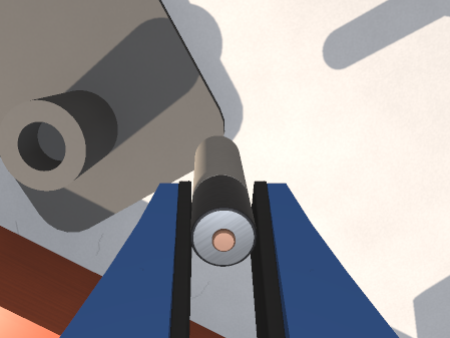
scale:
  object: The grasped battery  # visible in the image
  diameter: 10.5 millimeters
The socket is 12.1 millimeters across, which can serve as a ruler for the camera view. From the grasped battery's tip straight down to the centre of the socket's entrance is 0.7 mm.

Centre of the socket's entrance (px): [41, 146]
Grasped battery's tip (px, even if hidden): [217, 157]
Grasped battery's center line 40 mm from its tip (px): [222, 227]
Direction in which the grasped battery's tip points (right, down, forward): [0.03, -0.42, 0.91]
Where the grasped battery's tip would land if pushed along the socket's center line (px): [217, 156]
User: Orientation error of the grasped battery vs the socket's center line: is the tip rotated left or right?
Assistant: Left
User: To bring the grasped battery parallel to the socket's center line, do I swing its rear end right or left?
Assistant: Left
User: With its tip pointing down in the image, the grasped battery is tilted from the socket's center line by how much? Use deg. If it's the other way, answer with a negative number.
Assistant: -6
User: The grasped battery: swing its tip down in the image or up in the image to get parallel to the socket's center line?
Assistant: Down
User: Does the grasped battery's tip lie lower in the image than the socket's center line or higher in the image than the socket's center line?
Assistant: Lower
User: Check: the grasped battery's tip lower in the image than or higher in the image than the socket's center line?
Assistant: Lower
